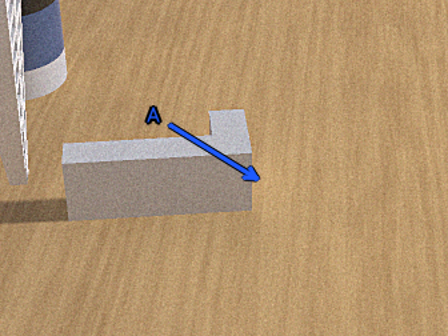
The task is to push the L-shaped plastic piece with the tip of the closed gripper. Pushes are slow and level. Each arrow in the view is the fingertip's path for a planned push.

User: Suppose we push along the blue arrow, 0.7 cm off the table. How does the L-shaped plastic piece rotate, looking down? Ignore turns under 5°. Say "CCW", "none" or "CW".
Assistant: CW
